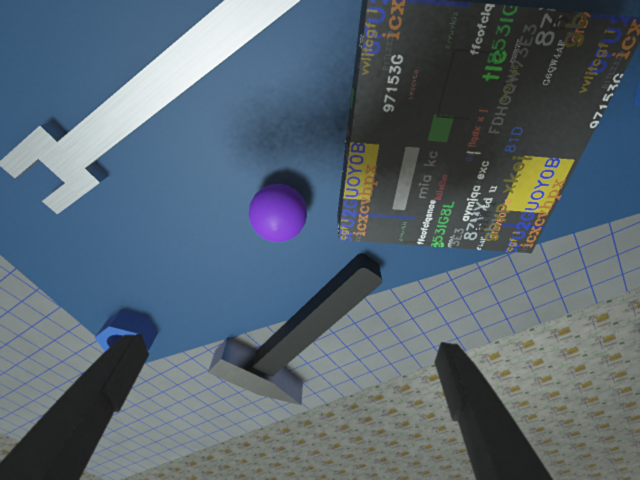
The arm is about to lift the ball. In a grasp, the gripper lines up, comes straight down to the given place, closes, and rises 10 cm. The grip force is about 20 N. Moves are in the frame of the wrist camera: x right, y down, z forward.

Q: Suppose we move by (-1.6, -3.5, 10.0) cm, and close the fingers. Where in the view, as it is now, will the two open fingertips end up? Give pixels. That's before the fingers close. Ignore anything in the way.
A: (198, 245) and (360, 249)

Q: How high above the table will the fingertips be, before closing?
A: 2.5 cm

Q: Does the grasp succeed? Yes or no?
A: No
